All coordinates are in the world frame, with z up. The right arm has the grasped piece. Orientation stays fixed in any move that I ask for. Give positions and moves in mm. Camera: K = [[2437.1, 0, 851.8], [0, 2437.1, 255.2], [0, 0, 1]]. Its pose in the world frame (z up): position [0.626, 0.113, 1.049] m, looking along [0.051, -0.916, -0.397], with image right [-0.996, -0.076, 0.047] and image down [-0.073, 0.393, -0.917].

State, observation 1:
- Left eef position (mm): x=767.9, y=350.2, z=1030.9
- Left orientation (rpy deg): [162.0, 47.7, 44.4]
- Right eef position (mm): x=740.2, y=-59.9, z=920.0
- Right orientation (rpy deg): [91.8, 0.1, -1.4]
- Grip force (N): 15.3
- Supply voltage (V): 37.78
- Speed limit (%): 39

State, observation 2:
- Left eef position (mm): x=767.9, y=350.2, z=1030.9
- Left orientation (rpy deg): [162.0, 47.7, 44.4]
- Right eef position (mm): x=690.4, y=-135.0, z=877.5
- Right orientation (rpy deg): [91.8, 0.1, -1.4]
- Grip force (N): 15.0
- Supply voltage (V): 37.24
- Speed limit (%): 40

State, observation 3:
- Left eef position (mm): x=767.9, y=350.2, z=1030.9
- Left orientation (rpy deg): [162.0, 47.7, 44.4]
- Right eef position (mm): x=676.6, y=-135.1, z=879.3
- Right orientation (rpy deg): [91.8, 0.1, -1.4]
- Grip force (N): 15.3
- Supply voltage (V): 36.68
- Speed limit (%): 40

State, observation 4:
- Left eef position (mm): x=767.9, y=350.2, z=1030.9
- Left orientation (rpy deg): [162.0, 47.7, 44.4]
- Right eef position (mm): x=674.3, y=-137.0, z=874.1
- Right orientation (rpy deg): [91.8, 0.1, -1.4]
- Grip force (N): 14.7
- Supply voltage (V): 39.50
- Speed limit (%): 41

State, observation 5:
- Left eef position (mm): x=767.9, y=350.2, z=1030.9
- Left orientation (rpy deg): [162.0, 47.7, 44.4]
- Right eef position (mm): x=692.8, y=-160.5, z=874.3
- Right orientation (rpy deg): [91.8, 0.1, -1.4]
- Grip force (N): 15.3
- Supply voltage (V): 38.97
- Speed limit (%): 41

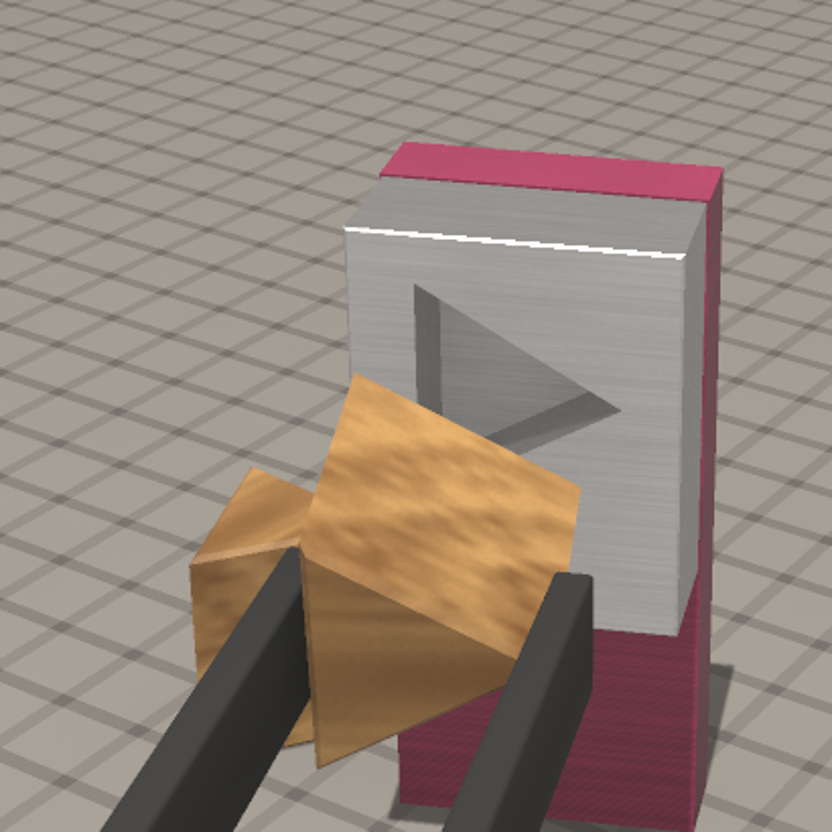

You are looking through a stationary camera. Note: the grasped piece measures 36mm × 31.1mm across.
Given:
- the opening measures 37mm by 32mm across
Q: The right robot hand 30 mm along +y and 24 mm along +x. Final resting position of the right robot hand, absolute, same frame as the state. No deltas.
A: x=716.8, y=-130.5, z=874.3
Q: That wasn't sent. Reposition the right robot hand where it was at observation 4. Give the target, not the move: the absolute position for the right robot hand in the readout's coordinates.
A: x=674.3, y=-137.0, z=874.1
